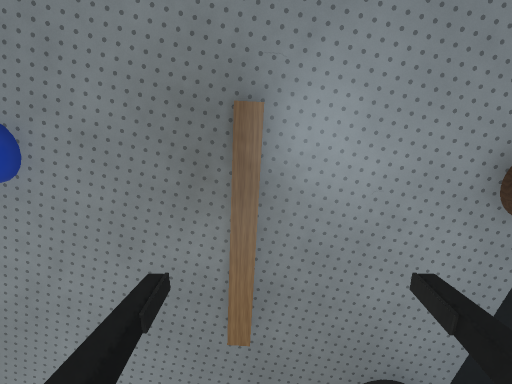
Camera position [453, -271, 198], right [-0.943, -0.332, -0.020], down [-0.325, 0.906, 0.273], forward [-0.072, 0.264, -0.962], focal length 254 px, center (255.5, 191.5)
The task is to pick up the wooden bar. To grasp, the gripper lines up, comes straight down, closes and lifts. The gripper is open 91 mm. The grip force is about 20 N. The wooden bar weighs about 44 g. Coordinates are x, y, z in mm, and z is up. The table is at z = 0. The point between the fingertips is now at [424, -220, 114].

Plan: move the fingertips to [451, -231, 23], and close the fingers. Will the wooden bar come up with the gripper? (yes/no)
no

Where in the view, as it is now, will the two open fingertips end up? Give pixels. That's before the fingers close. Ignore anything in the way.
[181, 177] and [310, 176]

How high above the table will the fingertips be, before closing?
23 mm

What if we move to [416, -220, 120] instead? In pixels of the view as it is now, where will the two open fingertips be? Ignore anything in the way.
[183, 296] and [438, 297]

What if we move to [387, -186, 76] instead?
[240, 307] and [400, 308]
